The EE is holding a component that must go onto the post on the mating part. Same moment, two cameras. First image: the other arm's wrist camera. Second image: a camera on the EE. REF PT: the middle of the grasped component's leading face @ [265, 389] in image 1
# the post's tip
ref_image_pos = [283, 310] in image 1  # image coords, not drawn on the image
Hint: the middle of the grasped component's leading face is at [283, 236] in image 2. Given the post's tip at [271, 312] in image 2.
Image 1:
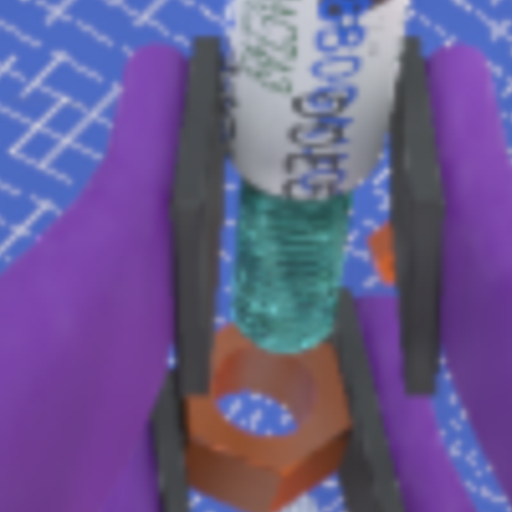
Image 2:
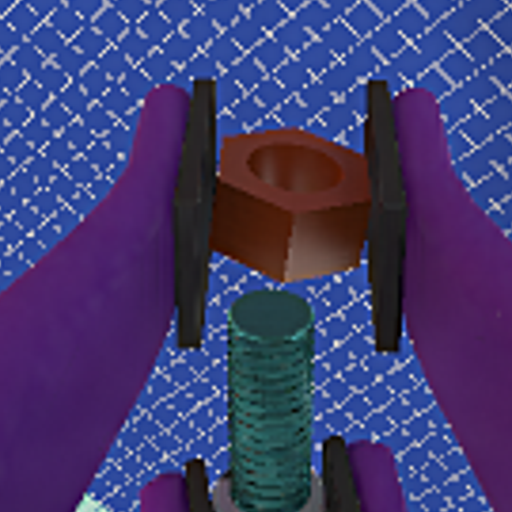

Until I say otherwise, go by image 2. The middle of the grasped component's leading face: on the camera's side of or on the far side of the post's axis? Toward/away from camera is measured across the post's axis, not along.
Camera's side
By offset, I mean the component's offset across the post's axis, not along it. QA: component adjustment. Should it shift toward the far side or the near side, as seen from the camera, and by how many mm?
Far side, 1.6 mm
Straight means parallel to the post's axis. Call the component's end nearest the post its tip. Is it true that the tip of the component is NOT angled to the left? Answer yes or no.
no
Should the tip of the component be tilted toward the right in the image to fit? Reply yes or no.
yes
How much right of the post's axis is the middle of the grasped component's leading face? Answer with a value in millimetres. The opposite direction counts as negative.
1.4
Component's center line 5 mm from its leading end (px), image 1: [256, 417]
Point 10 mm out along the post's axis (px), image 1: [277, 369]
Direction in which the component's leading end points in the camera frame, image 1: [0.20, -0.72, -0.66]
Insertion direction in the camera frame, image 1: [0.07, -0.72, -0.69]
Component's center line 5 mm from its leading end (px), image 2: [290, 196]
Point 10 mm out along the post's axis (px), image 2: [271, 234]
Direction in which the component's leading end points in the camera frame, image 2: [-0.13, 0.92, 0.37]
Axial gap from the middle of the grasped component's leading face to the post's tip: 10.7 mm
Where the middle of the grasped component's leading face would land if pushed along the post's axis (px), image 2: [283, 320]
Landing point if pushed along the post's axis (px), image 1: [271, 326]
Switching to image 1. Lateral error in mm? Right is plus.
-0.9 mm
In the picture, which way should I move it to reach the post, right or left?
right
